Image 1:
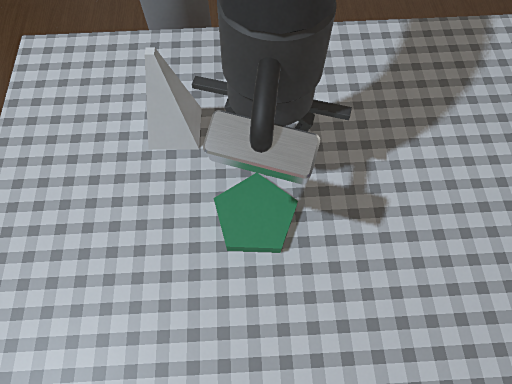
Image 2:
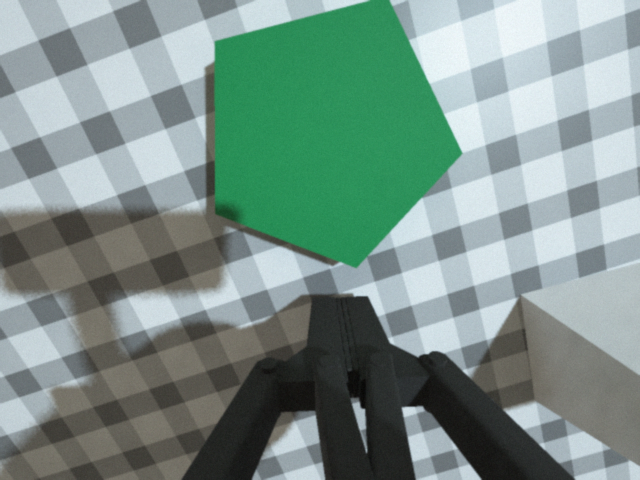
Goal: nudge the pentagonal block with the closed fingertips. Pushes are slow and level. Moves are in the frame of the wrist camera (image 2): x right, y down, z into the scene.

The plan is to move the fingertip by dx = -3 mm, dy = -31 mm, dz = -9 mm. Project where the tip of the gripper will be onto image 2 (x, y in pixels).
(334, 222)

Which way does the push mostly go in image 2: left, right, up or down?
up

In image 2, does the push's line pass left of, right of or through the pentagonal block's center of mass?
Through it

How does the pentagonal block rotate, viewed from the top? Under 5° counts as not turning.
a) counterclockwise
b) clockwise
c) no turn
c
